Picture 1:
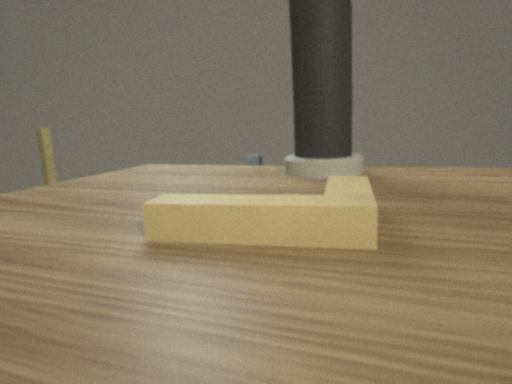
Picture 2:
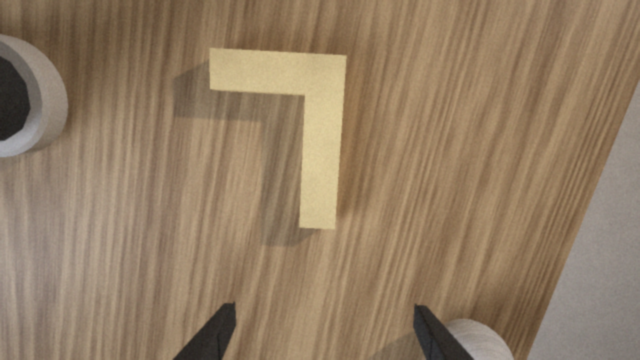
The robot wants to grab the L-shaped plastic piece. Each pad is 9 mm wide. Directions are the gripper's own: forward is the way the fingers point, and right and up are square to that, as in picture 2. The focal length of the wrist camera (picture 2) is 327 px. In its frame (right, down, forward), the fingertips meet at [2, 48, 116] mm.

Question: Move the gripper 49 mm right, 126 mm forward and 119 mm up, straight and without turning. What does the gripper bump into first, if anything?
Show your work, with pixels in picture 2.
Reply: Path of the gripper's tip: [324, 314] to [401, 35]
Height above the table: 155 mm to 29 mm
Nothing is in the way.
Answer: Nothing
